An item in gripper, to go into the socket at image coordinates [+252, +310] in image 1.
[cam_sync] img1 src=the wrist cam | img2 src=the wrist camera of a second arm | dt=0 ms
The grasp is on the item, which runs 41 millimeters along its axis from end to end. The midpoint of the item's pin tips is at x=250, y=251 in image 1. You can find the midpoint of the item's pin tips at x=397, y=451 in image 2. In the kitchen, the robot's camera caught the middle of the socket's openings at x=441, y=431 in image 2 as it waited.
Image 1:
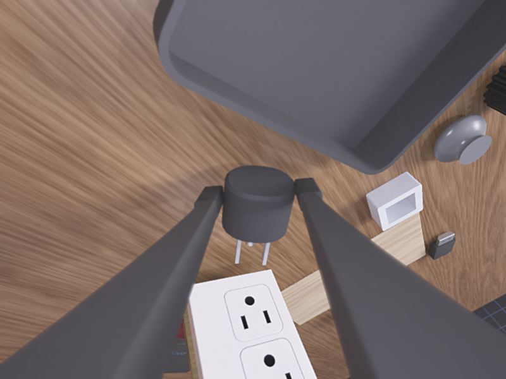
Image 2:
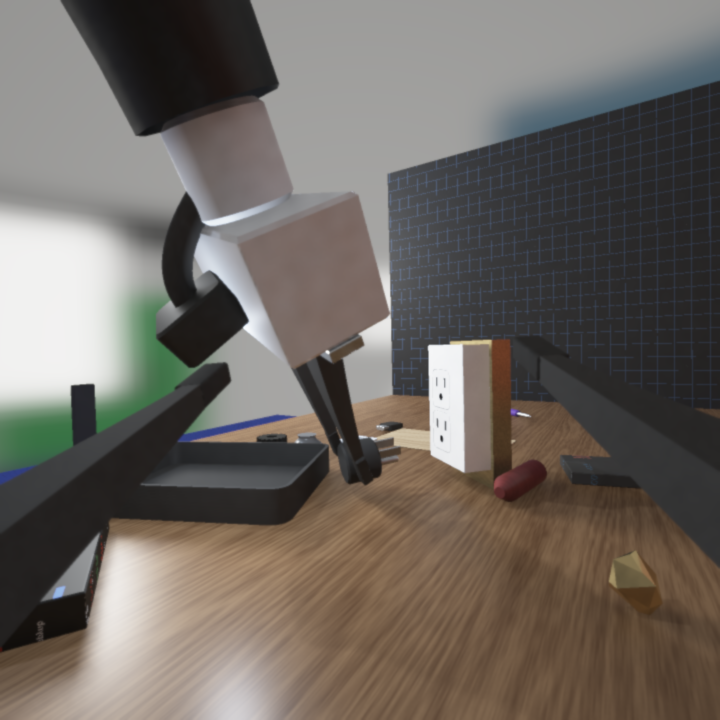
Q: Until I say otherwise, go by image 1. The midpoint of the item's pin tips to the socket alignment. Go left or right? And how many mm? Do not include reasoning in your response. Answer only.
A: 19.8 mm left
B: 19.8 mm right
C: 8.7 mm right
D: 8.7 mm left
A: C
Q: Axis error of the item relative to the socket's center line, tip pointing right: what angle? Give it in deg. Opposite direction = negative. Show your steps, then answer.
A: Tip at x=250, y=251
30 mm back along its center line: x=257, y=202
If it were straight, that would be at x=259, y=207
The difference has a component of 3.7 px left
At about 2.34 px/mm, that's 3.7 / 2.34 = 1.6 mm
Its back end leans asin(1.6 / 30) = 3° that way, so its tip points right
=> 3
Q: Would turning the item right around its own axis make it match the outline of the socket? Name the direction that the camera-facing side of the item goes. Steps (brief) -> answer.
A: Across its tip, its midline runs from x=235, y=250 to x=264, y=252
Matched to the socket, that would run from x=236, y=254 to x=263, y=249
So it's rolled about 17° left
=> yes
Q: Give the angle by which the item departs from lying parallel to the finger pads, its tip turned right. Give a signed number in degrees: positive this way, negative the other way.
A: -13
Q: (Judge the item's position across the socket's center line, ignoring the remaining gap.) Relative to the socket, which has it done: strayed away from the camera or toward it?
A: away
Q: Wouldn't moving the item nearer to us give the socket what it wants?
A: Yes
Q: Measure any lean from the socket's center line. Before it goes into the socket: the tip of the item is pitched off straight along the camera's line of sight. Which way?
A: Toward the lens
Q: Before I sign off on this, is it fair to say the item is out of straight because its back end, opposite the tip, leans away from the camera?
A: Yes
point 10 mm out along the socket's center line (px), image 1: x=255, y=300
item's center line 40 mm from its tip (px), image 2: x=344, y=463
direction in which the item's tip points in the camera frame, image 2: [0.95, -0.15, 0.27]
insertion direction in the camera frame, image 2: [0.96, -0.03, 0.29]
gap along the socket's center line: 37.7 mm
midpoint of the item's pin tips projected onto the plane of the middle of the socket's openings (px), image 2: x=444, y=446
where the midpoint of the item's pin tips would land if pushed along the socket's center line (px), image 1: x=240, y=293
